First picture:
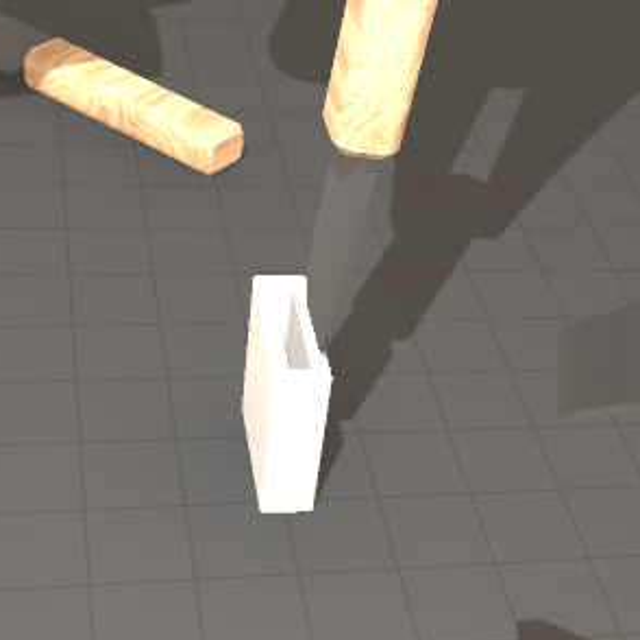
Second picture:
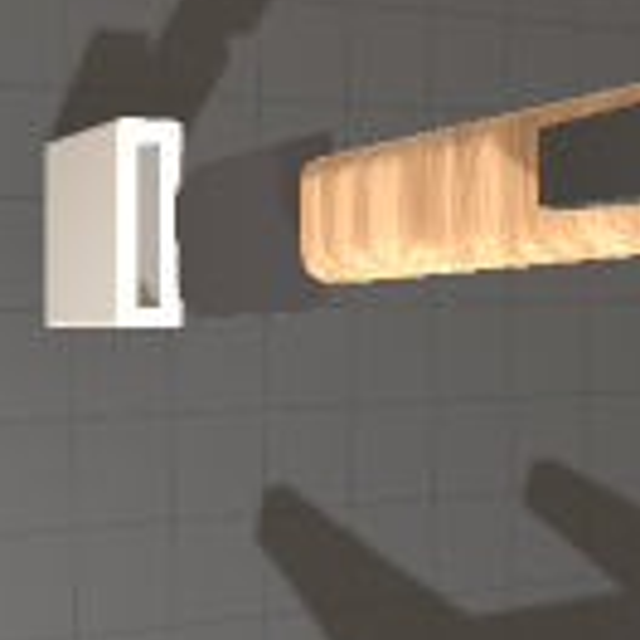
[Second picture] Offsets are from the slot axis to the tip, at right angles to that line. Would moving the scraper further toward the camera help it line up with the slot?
Yes
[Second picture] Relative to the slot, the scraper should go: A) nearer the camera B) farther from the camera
A
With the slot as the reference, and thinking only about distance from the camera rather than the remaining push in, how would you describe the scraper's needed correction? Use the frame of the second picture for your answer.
Closer to the camera
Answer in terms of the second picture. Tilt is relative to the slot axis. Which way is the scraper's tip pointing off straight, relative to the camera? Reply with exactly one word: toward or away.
toward
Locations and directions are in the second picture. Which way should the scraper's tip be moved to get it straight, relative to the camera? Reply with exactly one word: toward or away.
away
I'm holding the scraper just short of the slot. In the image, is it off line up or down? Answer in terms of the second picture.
down
